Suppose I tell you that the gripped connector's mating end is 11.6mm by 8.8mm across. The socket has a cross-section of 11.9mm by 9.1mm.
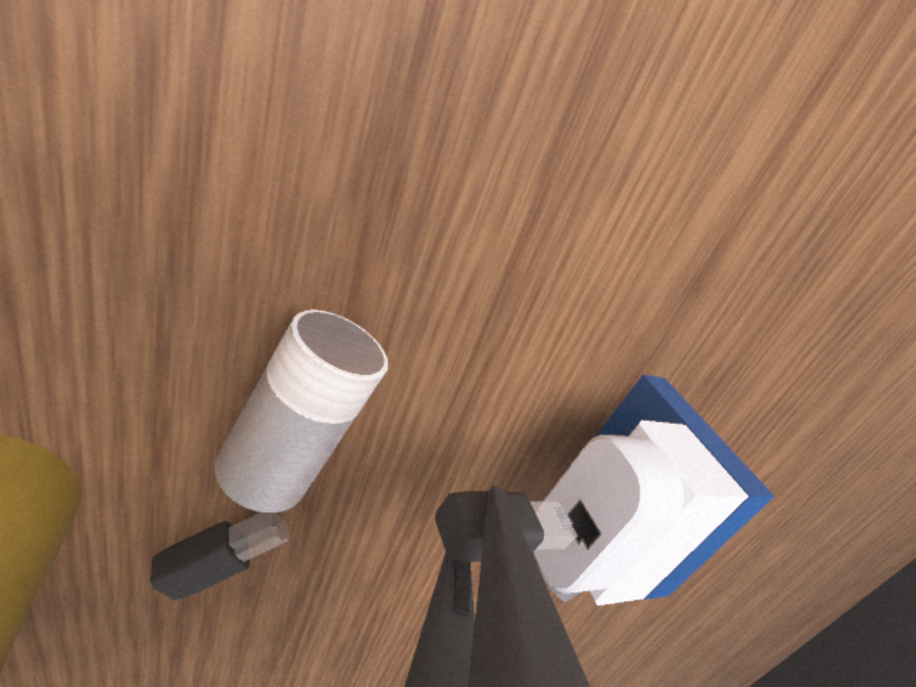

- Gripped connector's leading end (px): [562, 525]
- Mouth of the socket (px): [583, 523]
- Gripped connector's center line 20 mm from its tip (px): [511, 525]
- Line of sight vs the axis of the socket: 45°
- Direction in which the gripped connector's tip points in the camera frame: [0.83, 0.17, 0.53]
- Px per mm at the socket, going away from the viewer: 2.3
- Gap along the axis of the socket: 8.9 mm
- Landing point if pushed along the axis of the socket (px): [584, 524]
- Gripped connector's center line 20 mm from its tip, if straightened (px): [509, 527]

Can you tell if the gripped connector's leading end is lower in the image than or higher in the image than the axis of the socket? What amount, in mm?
0.1 mm lower

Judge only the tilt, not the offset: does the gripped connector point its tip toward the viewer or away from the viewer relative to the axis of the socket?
Away

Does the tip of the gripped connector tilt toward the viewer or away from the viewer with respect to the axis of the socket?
Away

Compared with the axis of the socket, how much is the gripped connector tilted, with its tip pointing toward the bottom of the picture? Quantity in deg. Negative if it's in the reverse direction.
+1

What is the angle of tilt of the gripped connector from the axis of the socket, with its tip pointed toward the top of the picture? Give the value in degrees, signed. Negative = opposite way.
-1
